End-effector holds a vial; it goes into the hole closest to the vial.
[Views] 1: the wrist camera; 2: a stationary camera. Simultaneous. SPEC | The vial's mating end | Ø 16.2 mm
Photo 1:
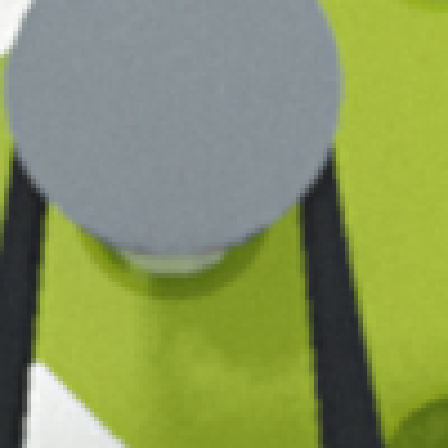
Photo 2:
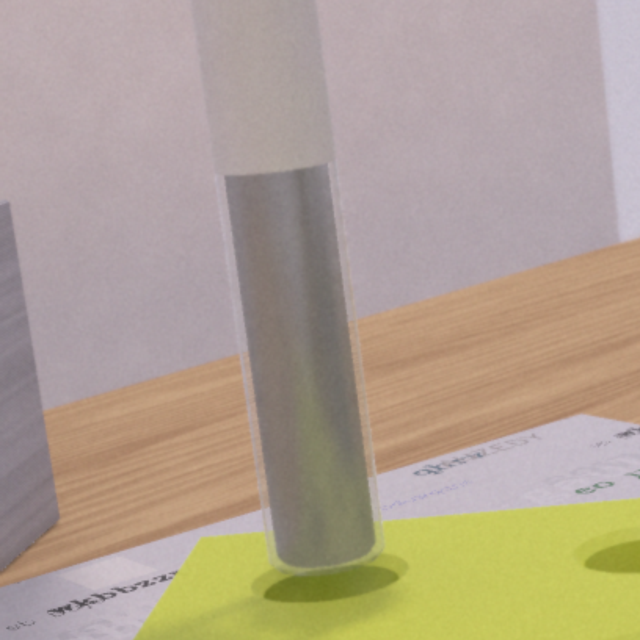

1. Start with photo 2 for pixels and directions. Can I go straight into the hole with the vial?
Yes. It's lined up and straight, so guide it straight in.
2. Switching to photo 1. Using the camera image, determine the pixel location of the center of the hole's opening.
(172, 202)
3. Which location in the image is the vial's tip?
(173, 201)
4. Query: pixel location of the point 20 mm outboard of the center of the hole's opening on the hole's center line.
(173, 190)
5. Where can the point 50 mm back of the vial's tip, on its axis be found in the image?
(173, 166)
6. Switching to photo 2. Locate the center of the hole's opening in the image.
(330, 576)
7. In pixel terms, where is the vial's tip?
(327, 559)
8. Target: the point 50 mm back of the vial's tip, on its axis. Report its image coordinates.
(280, 203)
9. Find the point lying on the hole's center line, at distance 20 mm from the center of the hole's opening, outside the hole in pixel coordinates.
(311, 437)
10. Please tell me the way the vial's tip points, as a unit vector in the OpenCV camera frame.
[0.10, 0.97, 0.22]
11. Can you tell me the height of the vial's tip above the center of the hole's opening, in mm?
2.5 mm
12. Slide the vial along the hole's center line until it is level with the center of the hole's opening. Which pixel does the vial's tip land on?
(330, 576)
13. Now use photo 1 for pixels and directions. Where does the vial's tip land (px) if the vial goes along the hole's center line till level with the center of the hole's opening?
(173, 202)
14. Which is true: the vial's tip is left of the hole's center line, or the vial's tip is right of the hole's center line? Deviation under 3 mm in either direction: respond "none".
none
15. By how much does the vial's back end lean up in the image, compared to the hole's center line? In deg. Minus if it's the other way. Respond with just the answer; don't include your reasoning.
0
